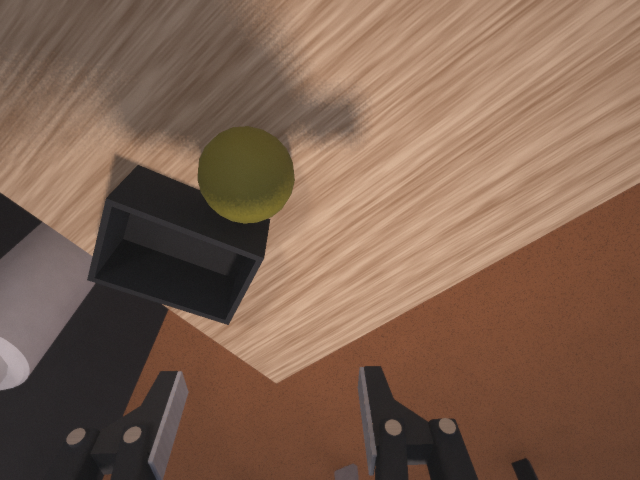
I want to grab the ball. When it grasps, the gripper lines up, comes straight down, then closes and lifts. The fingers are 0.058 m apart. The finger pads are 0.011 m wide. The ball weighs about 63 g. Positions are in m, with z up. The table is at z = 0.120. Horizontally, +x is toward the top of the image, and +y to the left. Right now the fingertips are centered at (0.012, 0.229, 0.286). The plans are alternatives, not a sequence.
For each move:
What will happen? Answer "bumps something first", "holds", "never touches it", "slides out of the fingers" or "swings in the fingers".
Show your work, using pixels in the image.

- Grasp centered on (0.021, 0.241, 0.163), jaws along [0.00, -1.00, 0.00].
Open fingertips: (218, 193) and (316, 191)
Their height above the table: 0.043 m
Way in: a finger hits the ball at (213, 193).
Answer: bumps something first

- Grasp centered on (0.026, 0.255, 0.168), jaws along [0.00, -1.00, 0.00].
Open fingertips: (190, 188) and (291, 187)
Their height above the table: 0.048 m
Way in: clear.
The fingers overlap it by 0.011 m from their tips.
They meet a corner or a slope.
That's too steep for friction to hold.
Answer: slides out of the fingers
